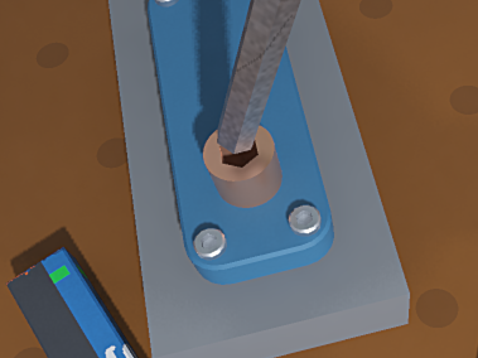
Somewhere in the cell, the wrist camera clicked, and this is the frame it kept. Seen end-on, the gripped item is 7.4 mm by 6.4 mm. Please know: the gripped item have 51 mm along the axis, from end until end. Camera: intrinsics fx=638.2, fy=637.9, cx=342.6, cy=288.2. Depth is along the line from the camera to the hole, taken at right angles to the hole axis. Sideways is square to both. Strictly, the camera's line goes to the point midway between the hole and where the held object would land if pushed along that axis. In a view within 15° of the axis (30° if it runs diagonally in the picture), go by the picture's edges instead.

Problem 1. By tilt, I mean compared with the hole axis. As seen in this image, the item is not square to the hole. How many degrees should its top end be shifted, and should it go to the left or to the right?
24 degrees, to the left
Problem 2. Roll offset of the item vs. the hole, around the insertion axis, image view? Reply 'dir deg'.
cw 12
